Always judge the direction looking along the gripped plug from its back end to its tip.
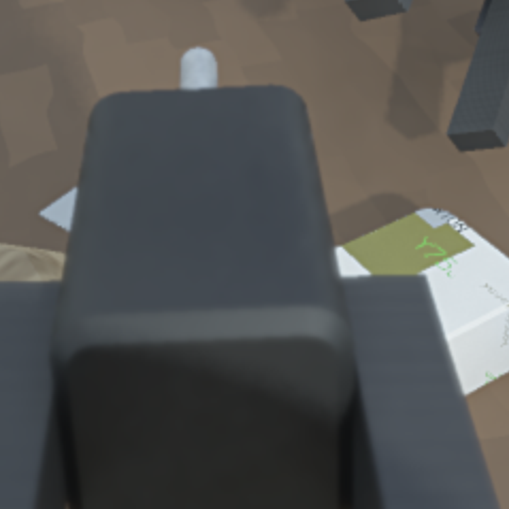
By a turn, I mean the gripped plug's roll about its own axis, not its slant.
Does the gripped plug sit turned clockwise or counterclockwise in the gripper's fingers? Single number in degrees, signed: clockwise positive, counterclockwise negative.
-2
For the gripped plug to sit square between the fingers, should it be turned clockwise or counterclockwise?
Clockwise
